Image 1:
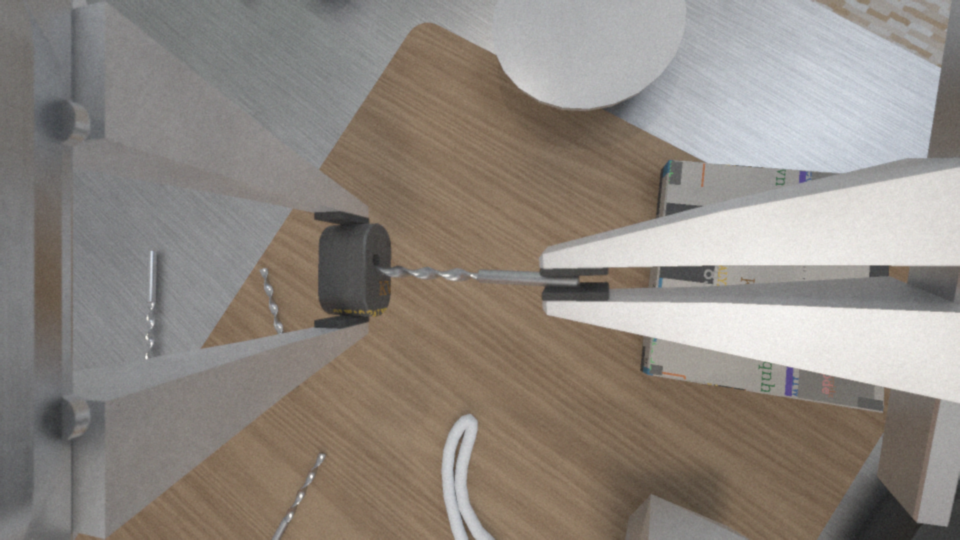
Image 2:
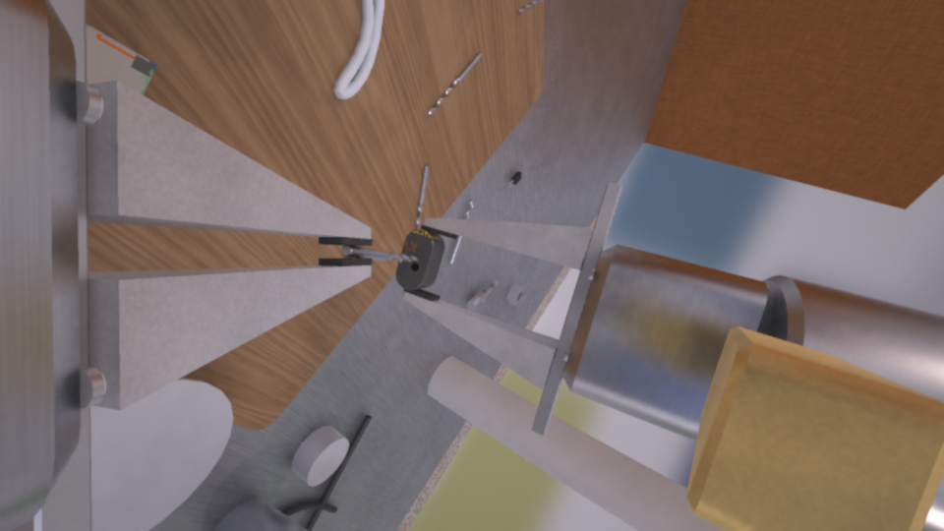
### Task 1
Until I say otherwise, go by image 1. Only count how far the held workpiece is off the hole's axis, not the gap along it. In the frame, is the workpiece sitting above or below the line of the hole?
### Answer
Below
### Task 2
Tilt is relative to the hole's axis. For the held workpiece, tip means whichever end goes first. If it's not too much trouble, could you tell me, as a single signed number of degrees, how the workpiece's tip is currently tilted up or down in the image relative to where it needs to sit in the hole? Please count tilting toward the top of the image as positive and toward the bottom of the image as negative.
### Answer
+3°
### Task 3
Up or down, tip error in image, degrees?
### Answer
Up 3°
